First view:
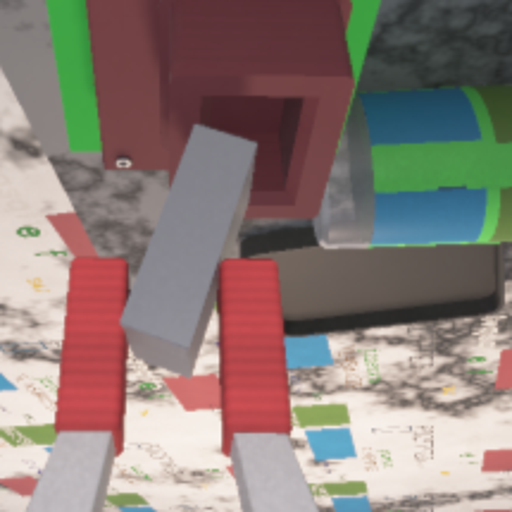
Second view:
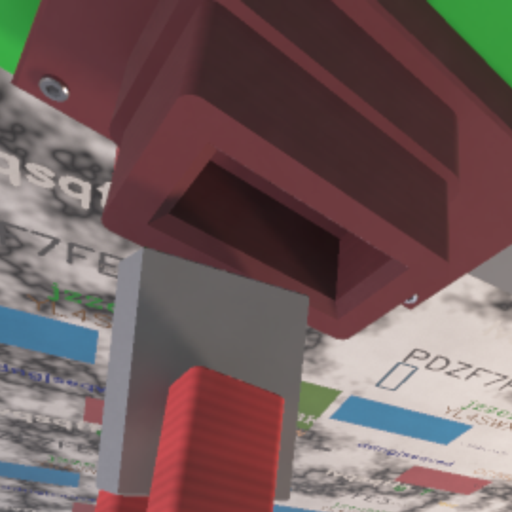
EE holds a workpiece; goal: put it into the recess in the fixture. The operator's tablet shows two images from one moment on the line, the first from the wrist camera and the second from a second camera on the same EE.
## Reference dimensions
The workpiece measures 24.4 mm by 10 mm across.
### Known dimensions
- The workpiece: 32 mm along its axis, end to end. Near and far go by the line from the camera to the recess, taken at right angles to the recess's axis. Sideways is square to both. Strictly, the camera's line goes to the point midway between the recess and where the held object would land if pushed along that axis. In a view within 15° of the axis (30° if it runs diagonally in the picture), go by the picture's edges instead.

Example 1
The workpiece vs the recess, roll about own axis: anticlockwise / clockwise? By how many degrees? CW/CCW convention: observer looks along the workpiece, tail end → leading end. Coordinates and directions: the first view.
0.3 degrees anticlockwise
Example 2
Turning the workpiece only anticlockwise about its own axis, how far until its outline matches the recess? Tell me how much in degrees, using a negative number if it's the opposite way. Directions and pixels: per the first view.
-0.3
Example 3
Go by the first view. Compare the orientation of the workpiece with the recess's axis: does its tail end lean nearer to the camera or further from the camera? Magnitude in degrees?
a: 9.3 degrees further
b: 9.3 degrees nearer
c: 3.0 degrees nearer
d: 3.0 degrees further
a
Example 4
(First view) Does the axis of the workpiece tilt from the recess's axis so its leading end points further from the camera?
No
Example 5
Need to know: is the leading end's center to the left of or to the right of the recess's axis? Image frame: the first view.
Left
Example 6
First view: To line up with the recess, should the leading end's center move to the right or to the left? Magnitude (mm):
4.9 mm right
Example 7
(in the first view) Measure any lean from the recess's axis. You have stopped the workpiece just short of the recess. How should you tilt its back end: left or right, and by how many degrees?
Right, 20.5°
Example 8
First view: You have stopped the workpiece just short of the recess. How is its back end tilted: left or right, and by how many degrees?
Left, 20.5°
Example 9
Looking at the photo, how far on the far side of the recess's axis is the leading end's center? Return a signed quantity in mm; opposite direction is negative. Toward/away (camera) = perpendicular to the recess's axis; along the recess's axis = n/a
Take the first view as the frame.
-7.4
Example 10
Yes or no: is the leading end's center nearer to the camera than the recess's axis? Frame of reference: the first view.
Yes
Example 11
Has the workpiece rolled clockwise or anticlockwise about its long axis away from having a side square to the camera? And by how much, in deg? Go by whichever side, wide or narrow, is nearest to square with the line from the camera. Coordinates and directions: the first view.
6.2 degrees anticlockwise
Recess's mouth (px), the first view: (252, 155)
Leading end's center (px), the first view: (224, 164)
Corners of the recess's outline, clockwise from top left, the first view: (212, 103), (306, 104), (285, 200), (206, 199)
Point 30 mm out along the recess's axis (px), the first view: (264, 318)
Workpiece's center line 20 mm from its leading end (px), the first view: (184, 277)
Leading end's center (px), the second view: (219, 278)
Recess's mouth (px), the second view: (284, 247)
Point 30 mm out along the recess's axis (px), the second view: (264, 425)
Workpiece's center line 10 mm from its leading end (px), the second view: (212, 346)
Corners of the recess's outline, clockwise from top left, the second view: (215, 160), (392, 268), (335, 310), (166, 224)
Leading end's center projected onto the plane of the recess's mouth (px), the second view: (224, 244)
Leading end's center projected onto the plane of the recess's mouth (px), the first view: (222, 132)
